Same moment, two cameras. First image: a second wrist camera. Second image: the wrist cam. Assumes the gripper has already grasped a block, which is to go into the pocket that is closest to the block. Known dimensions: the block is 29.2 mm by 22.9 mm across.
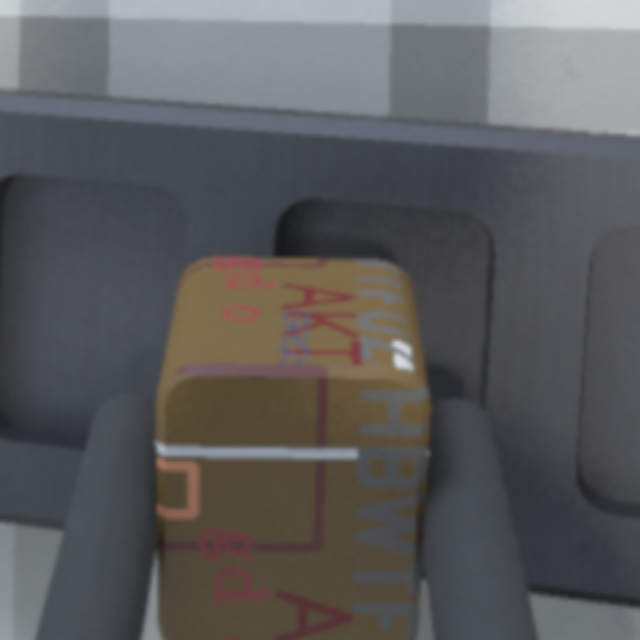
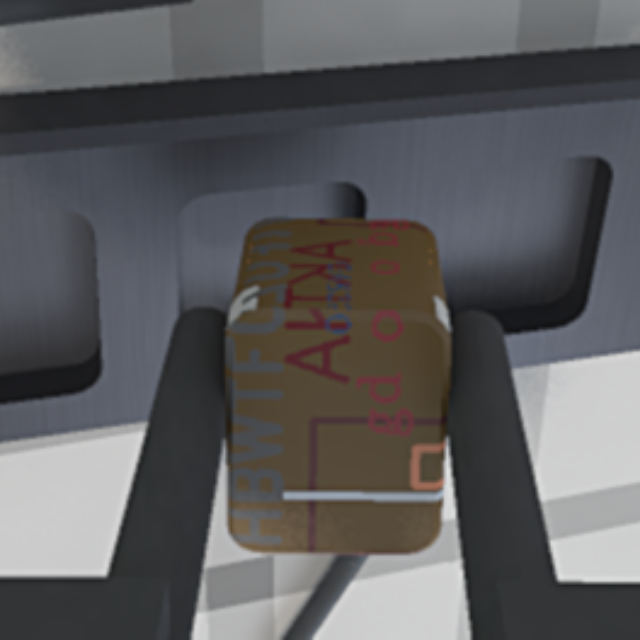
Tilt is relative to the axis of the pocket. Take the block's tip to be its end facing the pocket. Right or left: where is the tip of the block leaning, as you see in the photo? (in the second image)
right
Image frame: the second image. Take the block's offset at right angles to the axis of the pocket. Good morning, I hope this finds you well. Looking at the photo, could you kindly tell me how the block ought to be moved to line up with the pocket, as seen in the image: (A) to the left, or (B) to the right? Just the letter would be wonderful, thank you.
A
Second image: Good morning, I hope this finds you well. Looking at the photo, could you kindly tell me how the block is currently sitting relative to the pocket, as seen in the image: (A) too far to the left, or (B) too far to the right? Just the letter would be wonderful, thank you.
B
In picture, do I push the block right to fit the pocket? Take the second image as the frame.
No
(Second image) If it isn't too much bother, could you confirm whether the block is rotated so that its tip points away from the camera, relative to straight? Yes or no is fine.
Yes
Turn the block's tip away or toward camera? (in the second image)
toward
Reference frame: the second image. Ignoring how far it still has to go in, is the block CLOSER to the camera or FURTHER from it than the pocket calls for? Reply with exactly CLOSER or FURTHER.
CLOSER
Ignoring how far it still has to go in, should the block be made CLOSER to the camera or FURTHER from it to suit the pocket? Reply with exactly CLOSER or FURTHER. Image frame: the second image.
FURTHER
